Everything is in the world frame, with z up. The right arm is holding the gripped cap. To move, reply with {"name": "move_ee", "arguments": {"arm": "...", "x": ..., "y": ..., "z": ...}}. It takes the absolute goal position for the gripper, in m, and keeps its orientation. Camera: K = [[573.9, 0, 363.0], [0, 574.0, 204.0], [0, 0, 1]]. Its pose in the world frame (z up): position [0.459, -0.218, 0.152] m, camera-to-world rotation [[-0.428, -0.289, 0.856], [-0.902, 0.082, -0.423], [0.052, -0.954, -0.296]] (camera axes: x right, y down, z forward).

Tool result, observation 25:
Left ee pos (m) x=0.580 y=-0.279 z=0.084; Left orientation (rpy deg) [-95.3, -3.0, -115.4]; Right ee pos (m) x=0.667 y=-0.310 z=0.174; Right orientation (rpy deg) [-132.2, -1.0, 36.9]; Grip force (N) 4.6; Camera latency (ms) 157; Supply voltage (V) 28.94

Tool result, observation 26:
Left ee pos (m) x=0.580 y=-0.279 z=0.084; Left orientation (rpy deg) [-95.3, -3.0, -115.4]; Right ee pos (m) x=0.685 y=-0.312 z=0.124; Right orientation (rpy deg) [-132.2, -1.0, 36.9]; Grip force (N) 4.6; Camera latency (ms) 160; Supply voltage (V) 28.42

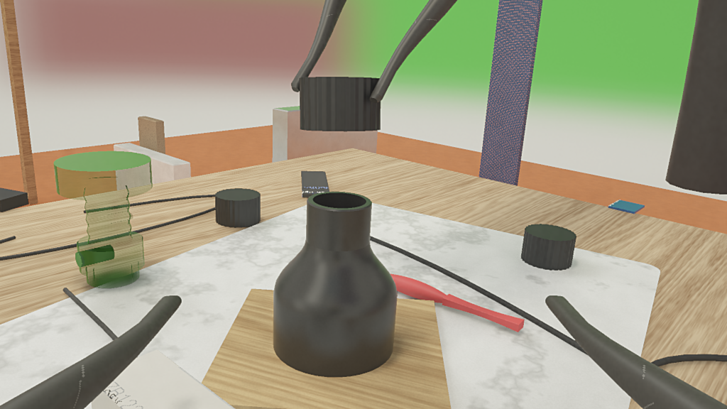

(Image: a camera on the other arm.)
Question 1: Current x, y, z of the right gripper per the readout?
x=0.685 y=-0.312 z=0.124
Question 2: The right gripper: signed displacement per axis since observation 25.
x=0.018 y=-0.002 z=-0.050
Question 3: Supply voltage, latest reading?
28.42 V
